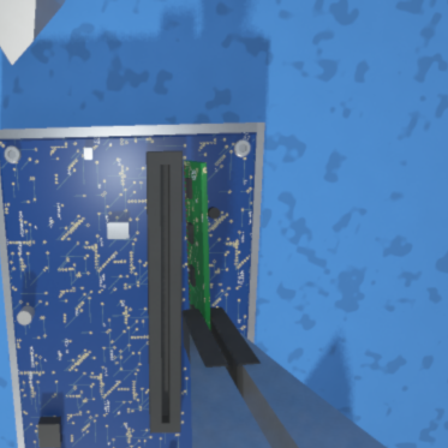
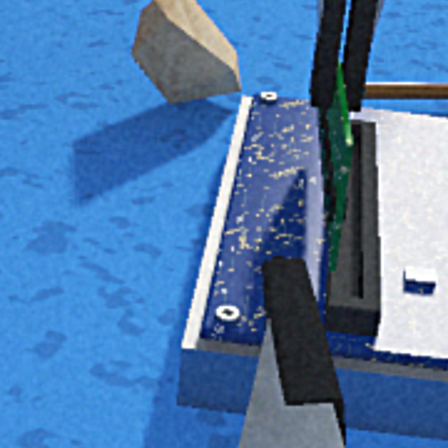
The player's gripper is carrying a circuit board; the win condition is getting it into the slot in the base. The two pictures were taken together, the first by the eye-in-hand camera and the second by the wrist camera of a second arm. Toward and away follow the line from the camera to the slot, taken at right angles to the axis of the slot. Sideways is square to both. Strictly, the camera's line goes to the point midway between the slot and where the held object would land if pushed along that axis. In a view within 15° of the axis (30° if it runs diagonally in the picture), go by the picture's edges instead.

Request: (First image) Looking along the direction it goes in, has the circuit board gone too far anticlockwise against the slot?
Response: Yes
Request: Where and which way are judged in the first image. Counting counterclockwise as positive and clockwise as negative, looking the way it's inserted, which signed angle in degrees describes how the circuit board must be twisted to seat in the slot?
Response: -3.1°
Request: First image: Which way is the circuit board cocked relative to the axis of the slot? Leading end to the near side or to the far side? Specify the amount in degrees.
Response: near side, 2.5 degrees
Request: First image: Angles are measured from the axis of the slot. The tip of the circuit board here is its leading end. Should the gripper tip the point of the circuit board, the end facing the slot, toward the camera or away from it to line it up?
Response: Away from it
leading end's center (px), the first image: (191, 300)
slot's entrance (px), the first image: (165, 303)
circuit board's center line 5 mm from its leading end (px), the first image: (193, 305)
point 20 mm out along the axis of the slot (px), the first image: (171, 320)
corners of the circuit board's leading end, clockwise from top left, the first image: (183, 168), (188, 168), (197, 413), (193, 413)
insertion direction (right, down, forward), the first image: [0.00, -0.25, 0.97]
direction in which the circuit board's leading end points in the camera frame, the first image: [-0.02, -0.29, 0.96]
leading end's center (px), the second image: (325, 182)
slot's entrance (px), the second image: (356, 198)
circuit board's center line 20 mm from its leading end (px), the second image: (334, 110)
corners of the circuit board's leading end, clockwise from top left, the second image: (317, 118), (322, 119), (335, 266), (328, 266)
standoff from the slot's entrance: 4.4 mm
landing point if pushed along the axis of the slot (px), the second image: (322, 197)
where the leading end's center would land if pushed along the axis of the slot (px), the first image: (189, 297)
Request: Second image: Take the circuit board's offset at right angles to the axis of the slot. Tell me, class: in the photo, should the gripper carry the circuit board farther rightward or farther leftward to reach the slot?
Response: It should carry it farther rightward.
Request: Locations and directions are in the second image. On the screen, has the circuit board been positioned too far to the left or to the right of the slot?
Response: It has been positioned too far to the left.
